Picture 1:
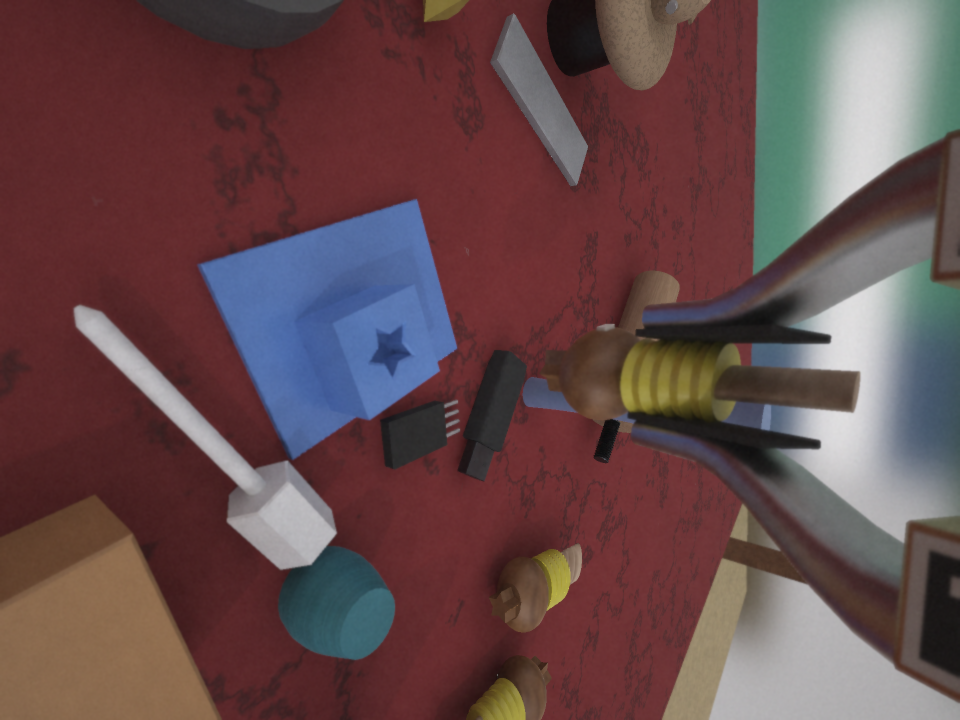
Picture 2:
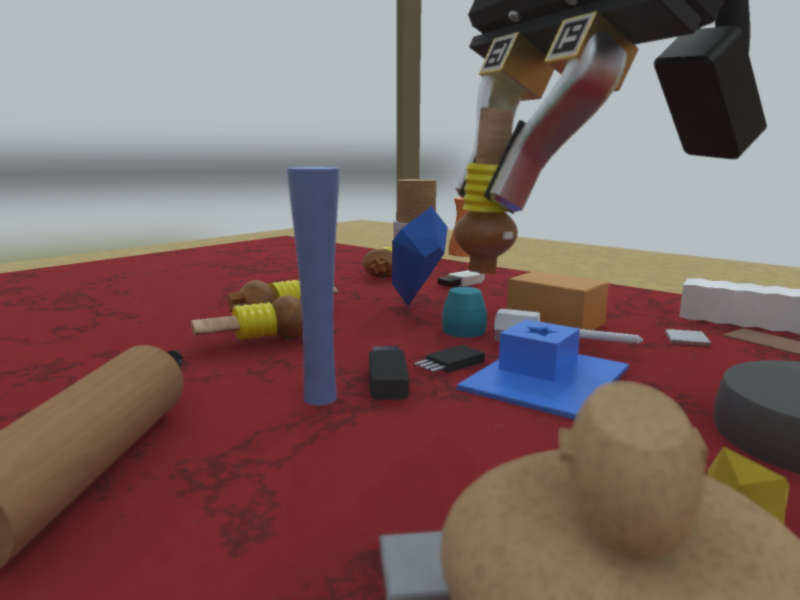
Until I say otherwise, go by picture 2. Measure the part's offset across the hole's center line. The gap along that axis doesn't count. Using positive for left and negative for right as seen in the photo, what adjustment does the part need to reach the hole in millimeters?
-25 mm
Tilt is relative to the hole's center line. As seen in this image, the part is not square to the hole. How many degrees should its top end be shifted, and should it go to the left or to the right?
3.1 degrees, to the left
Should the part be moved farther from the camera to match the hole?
Yes
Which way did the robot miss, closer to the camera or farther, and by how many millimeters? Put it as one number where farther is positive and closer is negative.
-17 mm
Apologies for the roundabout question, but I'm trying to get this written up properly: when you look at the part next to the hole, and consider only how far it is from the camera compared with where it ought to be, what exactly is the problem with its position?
It's too close to the camera
